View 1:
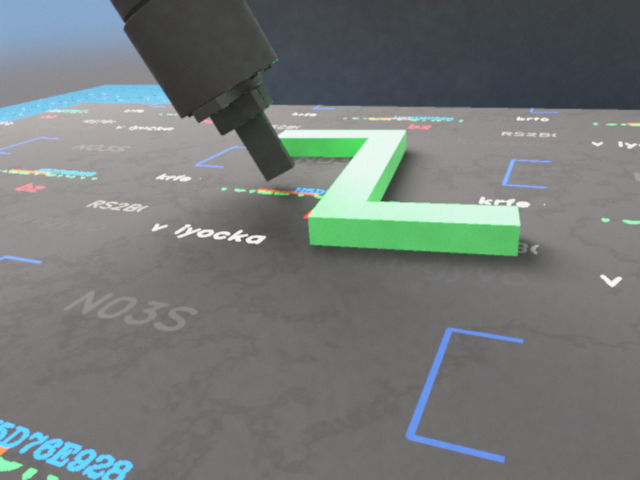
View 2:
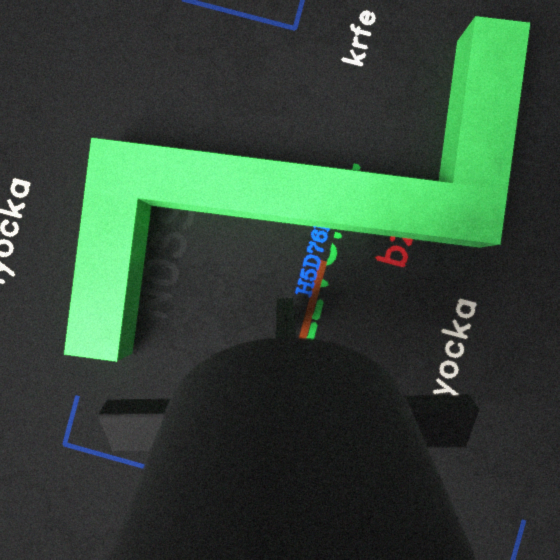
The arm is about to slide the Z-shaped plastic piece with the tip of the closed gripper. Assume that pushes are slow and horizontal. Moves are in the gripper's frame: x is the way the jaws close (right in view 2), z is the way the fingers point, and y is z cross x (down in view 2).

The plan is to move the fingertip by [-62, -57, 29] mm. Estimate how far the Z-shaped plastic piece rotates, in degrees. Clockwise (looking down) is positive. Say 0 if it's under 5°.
10

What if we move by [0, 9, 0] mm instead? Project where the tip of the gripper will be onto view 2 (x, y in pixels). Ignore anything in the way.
[285, 334]

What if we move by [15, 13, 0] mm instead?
[320, 342]

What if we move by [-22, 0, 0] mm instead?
[231, 318]
